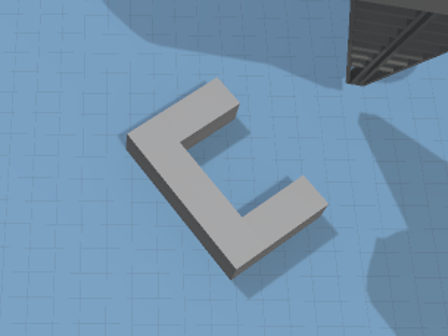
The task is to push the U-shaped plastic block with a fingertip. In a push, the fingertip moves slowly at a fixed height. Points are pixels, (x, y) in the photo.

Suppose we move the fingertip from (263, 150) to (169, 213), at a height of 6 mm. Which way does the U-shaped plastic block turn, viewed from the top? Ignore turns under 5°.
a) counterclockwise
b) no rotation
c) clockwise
b
